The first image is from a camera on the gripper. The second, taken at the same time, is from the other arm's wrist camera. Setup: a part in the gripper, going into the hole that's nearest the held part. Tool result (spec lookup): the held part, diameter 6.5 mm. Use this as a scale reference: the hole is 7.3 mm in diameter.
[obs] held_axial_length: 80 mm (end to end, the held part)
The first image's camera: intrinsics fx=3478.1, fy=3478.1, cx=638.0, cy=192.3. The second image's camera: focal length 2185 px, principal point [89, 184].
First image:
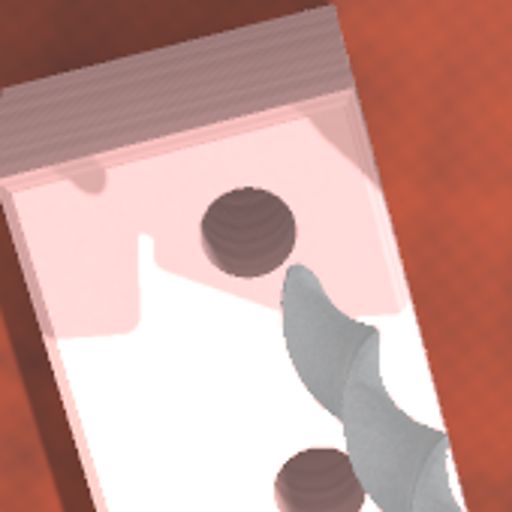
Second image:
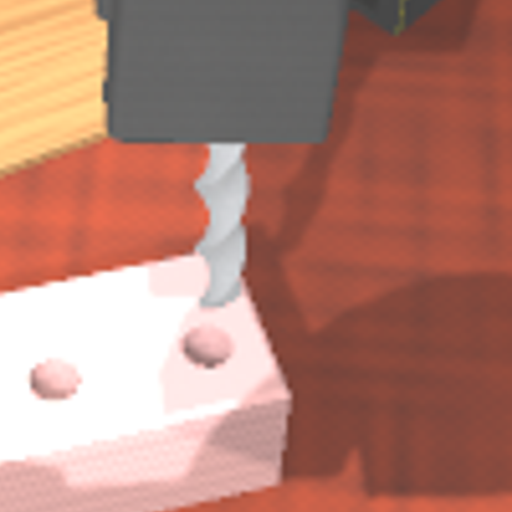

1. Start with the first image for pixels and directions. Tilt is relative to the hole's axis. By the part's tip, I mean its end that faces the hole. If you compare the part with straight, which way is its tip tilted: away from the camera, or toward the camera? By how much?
Toward the camera, 5.2 degrees

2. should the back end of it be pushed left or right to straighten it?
left

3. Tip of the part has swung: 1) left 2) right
1

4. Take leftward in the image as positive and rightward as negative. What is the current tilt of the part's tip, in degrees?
10.6°

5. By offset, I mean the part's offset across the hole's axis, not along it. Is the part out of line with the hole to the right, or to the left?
right

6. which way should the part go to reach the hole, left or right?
left
